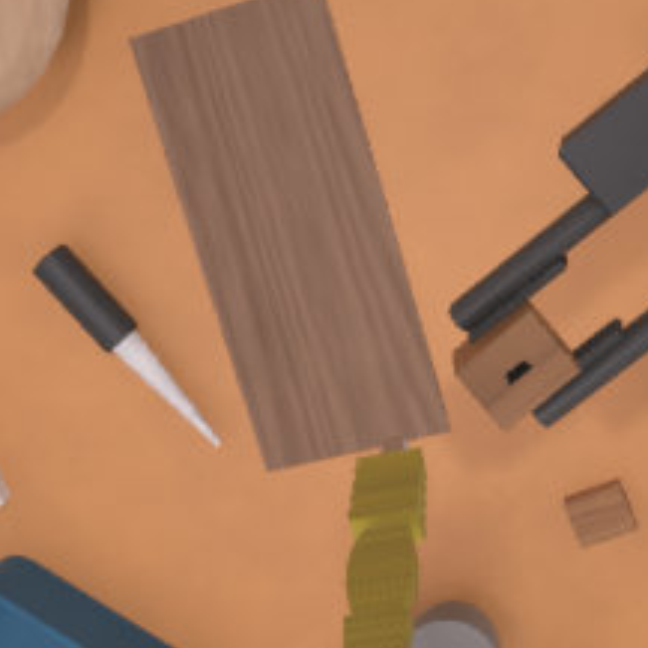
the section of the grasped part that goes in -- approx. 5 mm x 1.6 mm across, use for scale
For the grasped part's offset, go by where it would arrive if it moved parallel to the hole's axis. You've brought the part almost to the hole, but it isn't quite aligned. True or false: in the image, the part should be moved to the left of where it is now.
False
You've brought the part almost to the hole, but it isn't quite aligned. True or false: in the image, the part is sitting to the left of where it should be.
True
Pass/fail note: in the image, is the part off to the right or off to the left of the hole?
Off to the left
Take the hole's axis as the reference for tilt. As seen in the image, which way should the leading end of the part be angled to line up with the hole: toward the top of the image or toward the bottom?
bottom
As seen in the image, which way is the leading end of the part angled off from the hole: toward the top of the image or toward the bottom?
top
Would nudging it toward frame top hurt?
No
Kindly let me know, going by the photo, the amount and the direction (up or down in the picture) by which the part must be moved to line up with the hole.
Up, 13.1 mm
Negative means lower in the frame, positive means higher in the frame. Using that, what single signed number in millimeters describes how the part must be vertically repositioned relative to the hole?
+13.1 mm
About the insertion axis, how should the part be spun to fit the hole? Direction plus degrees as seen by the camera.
CCW 29°
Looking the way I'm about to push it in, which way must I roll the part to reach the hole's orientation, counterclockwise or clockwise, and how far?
Counterclockwise, 29°.
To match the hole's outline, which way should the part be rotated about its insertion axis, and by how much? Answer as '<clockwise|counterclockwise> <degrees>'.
counterclockwise 29
